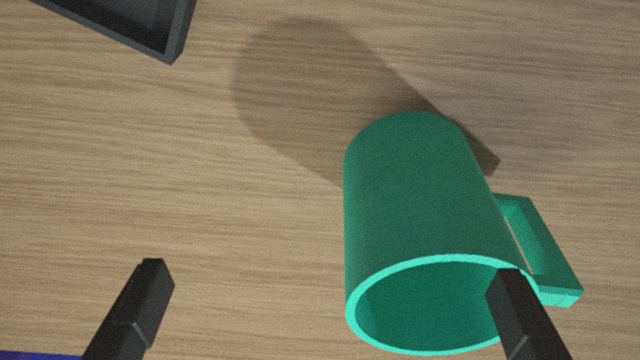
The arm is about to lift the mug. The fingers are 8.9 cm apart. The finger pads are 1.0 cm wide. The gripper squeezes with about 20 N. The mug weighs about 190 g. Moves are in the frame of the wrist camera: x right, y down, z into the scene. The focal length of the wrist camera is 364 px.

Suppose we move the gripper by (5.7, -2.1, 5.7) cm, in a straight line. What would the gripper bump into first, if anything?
The mug
